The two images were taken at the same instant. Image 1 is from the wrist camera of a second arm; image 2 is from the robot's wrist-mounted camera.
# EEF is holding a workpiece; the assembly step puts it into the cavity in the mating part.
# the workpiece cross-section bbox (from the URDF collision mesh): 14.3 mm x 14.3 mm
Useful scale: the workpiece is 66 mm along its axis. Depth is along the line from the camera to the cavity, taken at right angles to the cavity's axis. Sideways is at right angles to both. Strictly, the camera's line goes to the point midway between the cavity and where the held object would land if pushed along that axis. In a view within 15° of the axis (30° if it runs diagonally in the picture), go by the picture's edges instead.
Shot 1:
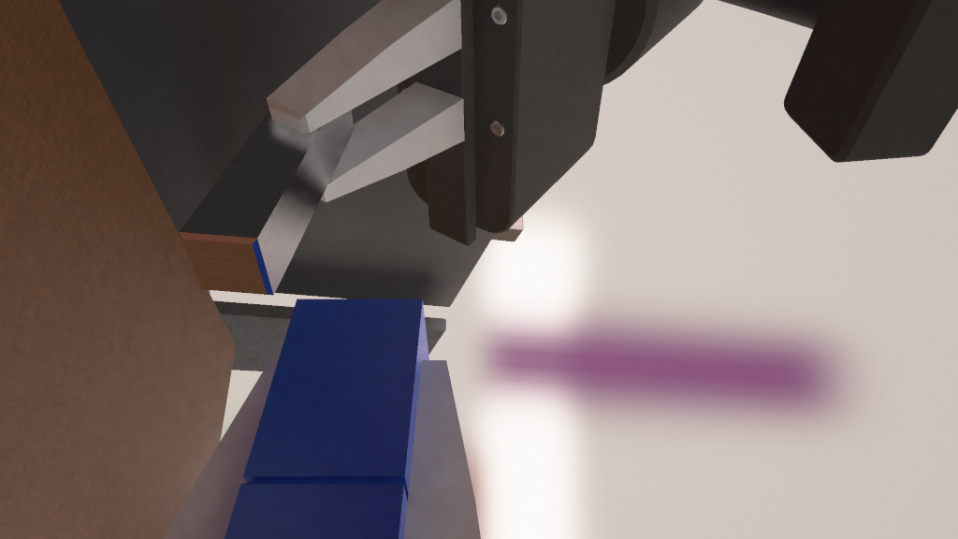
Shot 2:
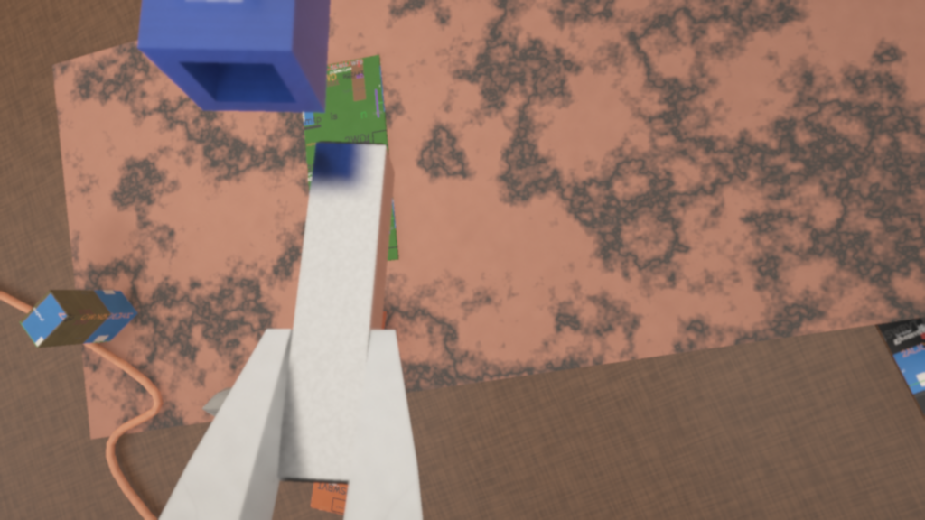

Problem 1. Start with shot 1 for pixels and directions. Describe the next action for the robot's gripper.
Swing the workpiece's rear end 5 deg left, pivoting on its tip. Move the workpiece 29.0 mm right and 5.4 mm farther from the camera. Then push it straight in.
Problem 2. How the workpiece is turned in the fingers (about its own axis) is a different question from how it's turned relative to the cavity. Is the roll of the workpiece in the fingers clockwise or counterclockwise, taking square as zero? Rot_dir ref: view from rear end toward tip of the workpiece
counterclockwise
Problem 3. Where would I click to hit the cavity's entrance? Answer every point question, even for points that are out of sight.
[368, 338]
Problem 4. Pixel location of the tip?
[226, 267]
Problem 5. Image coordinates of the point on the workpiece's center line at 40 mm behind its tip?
[294, 154]
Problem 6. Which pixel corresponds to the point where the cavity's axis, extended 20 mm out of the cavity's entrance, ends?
[380, 268]
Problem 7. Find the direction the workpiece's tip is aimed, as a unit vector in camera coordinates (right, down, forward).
[-0.08, 0.67, -0.74]
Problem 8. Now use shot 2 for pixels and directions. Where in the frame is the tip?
[357, 154]
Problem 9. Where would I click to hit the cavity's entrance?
[242, 84]
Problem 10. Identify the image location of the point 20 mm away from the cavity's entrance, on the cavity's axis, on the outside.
[234, 195]
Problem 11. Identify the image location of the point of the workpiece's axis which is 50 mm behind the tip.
[333, 391]
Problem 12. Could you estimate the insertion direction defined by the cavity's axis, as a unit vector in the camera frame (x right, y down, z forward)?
[0.01, -0.99, 0.16]
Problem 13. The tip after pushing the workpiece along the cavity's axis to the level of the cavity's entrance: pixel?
[358, 137]
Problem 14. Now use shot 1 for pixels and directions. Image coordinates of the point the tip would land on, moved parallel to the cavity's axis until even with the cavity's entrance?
[219, 282]
